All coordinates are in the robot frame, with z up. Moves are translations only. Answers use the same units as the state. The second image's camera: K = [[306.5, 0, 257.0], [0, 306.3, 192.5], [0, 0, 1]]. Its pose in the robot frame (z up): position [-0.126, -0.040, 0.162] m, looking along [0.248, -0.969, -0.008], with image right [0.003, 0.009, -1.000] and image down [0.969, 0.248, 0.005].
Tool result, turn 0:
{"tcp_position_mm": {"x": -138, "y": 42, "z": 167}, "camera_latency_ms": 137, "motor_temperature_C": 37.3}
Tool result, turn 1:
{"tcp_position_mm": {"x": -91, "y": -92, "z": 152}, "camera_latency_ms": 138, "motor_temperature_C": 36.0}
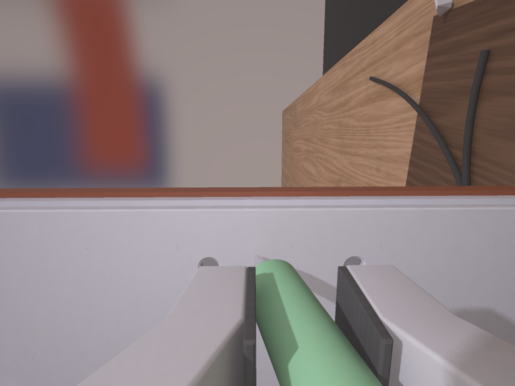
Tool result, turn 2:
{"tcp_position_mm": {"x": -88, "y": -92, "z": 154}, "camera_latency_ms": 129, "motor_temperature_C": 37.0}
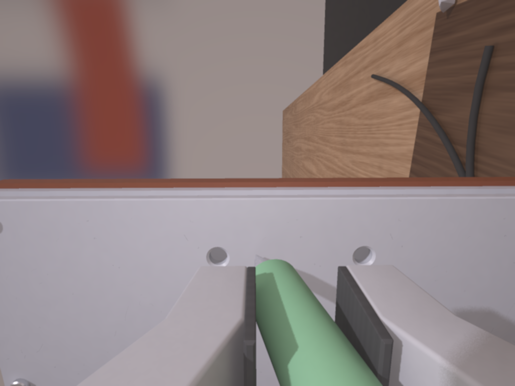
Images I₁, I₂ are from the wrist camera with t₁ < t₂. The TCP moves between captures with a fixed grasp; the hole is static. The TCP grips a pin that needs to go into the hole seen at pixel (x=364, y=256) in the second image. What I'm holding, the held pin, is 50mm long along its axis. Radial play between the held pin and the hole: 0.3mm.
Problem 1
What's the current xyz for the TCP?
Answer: {"x": -88, "y": -92, "z": 154}
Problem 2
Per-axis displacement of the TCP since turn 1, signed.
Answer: {"x": 3, "y": 0, "z": 2}
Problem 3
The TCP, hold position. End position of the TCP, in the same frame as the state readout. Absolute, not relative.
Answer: {"x": -88, "y": -92, "z": 154}
